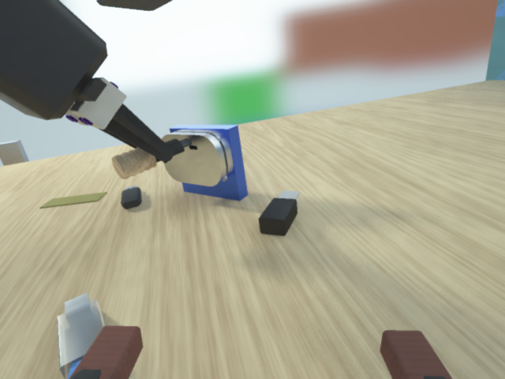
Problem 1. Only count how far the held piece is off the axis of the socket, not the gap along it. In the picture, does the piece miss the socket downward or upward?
It misses upward in the picture.

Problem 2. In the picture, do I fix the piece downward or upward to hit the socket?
Fix it downward in the picture.

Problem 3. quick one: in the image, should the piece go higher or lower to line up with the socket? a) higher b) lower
b

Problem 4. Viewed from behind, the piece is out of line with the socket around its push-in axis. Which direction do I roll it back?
Counterclockwise

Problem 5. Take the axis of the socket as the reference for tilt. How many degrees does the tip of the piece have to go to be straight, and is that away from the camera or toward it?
14.3°, away from the camera

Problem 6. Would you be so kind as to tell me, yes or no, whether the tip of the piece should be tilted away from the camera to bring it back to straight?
Yes

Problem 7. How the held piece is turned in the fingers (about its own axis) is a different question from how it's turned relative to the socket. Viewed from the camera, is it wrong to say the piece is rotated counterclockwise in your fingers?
Yes

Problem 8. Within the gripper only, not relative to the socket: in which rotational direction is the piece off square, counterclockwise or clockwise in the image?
Clockwise

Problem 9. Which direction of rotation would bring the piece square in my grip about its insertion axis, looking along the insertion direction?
Counterclockwise
